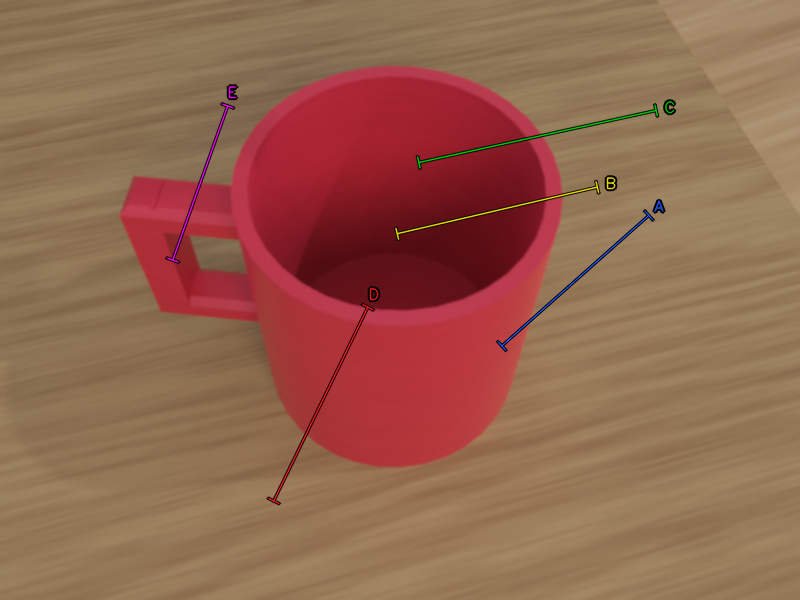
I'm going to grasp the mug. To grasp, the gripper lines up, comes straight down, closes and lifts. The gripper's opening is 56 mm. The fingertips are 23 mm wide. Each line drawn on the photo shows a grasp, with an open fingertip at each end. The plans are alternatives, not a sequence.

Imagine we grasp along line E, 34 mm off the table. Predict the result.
A finger hits the mug on the way in.

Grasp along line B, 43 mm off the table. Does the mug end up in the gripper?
Yes.

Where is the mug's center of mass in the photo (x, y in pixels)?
(370, 289)

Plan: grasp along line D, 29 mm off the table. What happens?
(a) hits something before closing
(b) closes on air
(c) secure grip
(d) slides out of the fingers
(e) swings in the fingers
c
